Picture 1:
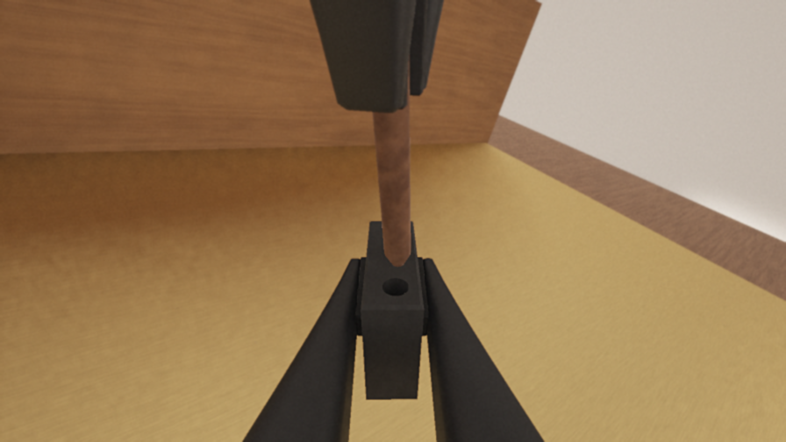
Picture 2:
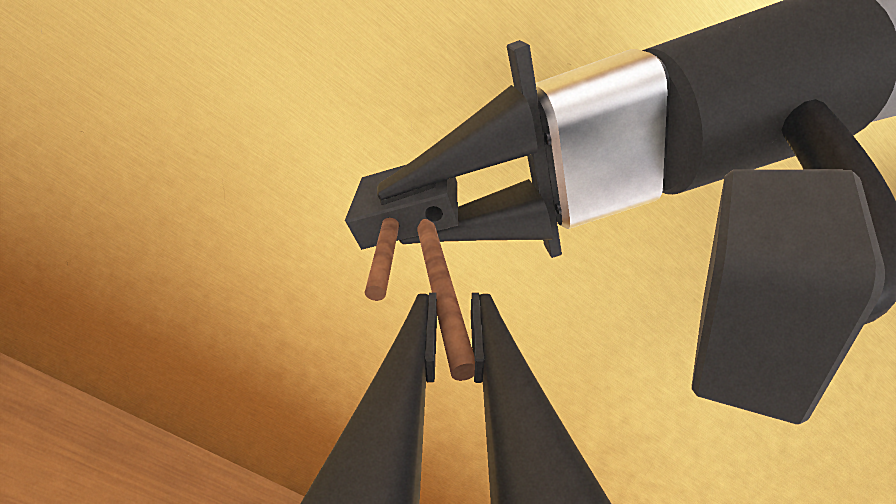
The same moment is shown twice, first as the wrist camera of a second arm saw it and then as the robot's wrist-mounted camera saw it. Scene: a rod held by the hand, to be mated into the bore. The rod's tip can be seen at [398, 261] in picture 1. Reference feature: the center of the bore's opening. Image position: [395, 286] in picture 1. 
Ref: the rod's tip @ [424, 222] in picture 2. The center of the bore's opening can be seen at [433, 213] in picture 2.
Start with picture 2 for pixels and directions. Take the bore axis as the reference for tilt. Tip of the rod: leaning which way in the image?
Left
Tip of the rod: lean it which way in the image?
Right
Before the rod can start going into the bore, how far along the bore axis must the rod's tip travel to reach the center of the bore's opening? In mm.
6.4 mm
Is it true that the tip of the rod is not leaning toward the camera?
Yes
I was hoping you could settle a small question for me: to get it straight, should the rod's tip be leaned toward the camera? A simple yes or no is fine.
Yes
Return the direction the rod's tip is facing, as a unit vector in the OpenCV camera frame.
[-0.19, -0.60, 0.78]
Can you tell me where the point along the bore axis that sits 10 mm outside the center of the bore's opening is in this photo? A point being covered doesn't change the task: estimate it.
[432, 227]
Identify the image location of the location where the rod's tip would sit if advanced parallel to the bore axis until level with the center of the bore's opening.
[425, 214]
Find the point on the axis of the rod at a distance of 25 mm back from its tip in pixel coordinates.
[434, 259]
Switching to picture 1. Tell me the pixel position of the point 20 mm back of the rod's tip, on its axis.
[395, 208]
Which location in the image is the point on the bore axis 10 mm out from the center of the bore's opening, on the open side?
[395, 259]
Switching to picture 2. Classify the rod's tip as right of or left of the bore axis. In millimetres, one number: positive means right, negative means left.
-3.5
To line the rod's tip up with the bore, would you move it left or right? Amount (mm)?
3.5 mm right
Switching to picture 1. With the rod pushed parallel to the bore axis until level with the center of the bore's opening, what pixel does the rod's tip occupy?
[397, 278]
